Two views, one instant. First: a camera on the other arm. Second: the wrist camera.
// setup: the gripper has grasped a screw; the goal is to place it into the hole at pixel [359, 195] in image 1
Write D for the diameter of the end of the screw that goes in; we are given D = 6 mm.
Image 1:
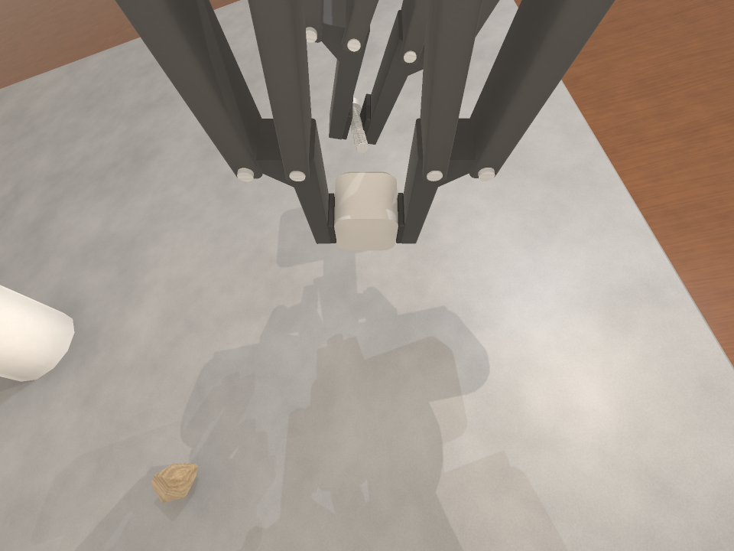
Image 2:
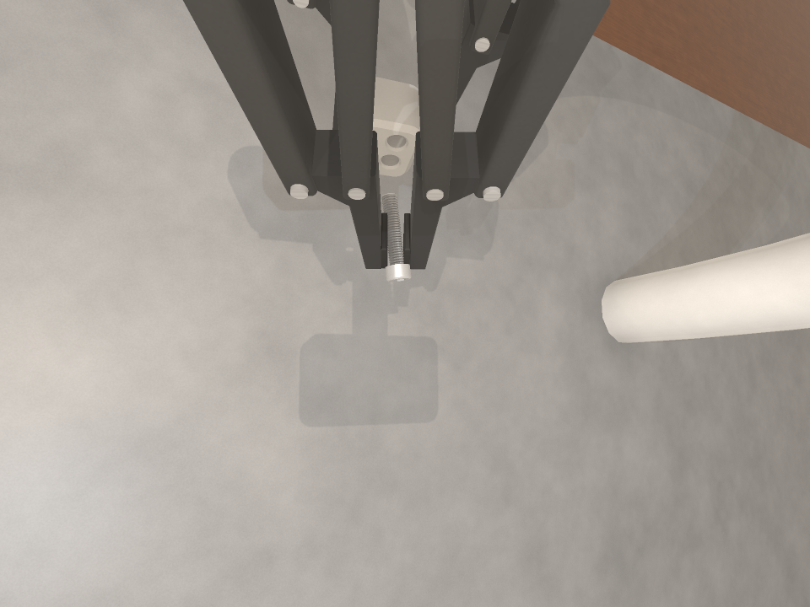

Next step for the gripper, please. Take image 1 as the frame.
Tilt the screw's rear end 10.1° to the right and 13.7° toward the viewer, pivoting on its tip. Move the screw 1.4 mm to the left and 6.0 mm away from the viewer. Then guide it straight in.
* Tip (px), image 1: (362, 148)
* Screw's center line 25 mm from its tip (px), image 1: (353, 114)
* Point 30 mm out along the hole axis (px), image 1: (359, 139)
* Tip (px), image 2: (389, 195)
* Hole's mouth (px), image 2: (390, 162)
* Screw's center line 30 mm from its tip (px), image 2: (398, 273)
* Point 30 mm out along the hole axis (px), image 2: (389, 226)
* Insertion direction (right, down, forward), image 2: [0.00, -0.94, 0.35]
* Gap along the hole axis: 20.3 mm
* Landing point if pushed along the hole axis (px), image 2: (389, 152)
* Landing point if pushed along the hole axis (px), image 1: (362, 187)
